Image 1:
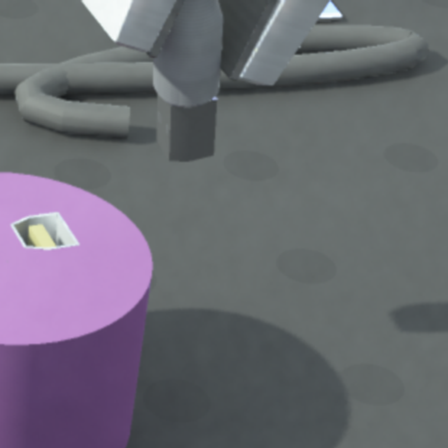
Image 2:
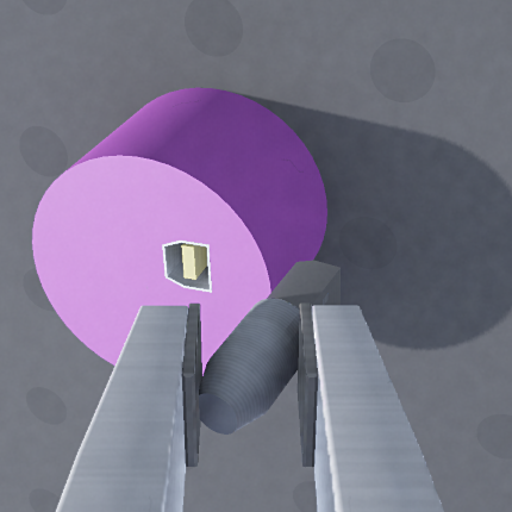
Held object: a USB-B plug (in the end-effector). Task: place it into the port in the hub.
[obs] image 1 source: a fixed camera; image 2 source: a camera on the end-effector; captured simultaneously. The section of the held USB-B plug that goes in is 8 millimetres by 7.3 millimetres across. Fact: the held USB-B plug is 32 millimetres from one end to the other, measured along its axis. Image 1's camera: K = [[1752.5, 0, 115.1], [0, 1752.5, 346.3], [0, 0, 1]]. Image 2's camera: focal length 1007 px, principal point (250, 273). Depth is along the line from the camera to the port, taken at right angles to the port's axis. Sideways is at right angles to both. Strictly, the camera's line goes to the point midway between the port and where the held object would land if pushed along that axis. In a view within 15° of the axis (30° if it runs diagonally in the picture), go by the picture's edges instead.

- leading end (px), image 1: (183, 146)
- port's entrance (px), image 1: (43, 232)
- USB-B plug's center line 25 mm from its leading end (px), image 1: (188, 18)
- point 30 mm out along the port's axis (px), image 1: (58, 63)
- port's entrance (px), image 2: (186, 264)
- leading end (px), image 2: (319, 281)
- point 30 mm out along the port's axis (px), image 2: (104, 364)
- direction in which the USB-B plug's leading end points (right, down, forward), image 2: [0.48, -0.54, 0.69]
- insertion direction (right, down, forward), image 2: [0.35, -0.49, 0.80]
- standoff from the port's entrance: 8.3 mm
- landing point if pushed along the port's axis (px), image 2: (334, 255)
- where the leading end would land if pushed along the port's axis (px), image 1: (177, 189)

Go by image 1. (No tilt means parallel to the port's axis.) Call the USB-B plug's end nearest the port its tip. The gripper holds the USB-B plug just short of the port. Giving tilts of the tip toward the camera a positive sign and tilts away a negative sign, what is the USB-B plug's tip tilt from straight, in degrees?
-8°

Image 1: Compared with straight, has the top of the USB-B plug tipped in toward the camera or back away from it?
It has tipped 8 degrees in toward the camera.

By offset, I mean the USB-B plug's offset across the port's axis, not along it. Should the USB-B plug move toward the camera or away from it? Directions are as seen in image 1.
toward

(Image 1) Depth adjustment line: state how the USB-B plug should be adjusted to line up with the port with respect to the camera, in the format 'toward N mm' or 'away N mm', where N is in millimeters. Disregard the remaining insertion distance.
toward 17.0 mm

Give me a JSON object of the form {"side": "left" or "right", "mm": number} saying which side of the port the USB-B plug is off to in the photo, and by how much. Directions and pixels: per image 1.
{"side": "right", "mm": 20.7}

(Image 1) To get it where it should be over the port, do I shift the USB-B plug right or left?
left

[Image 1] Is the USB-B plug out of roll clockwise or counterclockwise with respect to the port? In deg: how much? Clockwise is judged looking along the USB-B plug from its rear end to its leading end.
clockwise, 2 degrees

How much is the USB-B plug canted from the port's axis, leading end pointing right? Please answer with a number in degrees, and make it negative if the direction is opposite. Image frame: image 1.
+5
